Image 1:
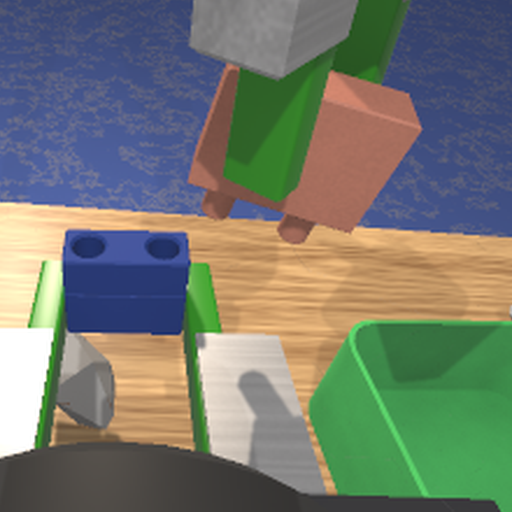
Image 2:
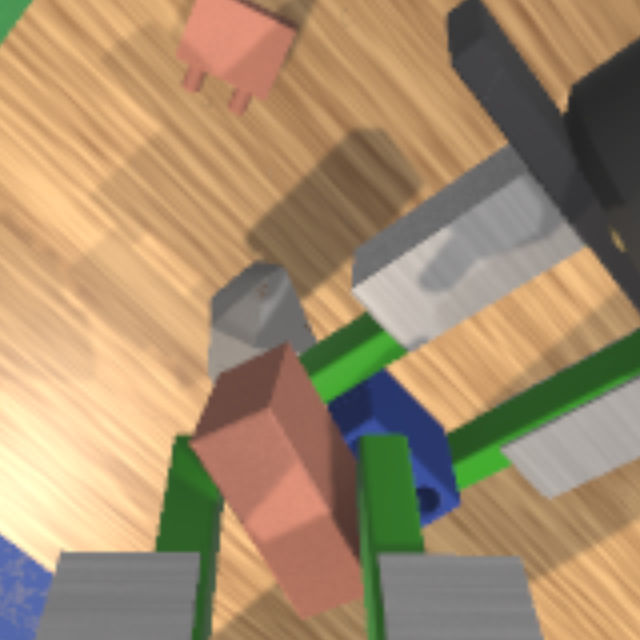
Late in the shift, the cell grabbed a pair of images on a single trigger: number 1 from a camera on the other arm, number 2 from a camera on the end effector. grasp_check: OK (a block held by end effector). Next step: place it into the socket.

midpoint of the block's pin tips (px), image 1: [251, 223]
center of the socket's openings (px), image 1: [126, 245]
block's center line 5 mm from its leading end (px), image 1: [261, 205]
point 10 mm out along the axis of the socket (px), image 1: [126, 210]
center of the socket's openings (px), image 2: [396, 478]
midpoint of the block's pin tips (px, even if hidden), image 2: [307, 414]
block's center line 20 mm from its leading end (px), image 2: [295, 474]
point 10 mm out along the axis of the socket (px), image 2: [401, 514]
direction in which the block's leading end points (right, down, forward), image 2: [0.12, -0.43, 0.90]
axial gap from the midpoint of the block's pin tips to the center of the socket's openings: 7.4 mm
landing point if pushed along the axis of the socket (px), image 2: [307, 389]
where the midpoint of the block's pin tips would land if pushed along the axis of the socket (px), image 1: [246, 249]
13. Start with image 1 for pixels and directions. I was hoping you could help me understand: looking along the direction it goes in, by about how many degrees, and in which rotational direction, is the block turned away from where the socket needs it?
12° clockwise
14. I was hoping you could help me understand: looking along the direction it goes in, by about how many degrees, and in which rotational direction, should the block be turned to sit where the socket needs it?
12° counterclockwise
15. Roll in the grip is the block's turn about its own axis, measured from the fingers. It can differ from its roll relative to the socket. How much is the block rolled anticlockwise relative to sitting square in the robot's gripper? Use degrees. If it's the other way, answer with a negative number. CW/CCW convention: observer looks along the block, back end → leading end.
29
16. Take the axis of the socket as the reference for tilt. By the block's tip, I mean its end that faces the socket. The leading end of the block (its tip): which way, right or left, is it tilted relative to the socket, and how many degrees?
Left, 11°
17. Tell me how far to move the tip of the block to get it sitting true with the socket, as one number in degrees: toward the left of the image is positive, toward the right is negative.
-11°
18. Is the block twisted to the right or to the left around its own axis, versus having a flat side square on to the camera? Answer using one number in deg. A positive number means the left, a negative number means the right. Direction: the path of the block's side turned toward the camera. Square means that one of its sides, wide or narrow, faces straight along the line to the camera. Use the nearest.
-13
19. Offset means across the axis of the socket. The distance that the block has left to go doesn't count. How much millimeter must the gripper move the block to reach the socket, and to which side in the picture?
25.9 mm to the left
